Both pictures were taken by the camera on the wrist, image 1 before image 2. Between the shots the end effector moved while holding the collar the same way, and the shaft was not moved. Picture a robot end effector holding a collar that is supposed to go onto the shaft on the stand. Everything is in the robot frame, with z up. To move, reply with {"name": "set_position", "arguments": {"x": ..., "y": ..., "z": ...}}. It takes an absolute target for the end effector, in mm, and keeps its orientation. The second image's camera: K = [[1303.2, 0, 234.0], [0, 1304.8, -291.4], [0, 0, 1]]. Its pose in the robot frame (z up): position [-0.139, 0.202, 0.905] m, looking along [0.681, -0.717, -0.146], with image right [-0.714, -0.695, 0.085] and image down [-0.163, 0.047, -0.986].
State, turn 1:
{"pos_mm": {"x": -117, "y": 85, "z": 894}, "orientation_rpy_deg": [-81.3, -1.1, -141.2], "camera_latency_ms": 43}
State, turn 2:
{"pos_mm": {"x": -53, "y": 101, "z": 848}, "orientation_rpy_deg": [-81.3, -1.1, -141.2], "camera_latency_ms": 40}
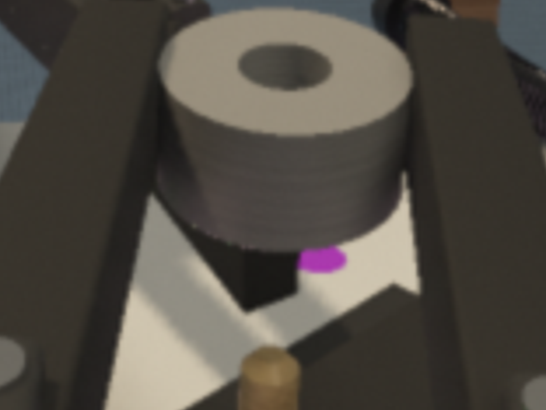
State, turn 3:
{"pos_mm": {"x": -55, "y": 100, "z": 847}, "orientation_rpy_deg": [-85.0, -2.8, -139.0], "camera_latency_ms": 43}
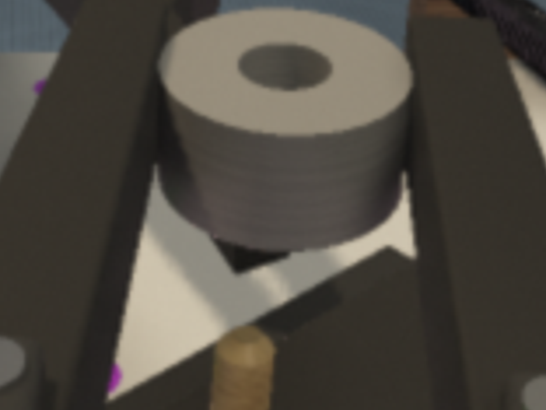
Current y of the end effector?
100 mm
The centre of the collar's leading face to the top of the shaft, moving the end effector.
{"name": "set_position", "arguments": {"x": -54, "y": 102, "z": 830}}
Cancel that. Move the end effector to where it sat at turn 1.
{"name": "set_position", "arguments": {"x": -117, "y": 85, "z": 894}}
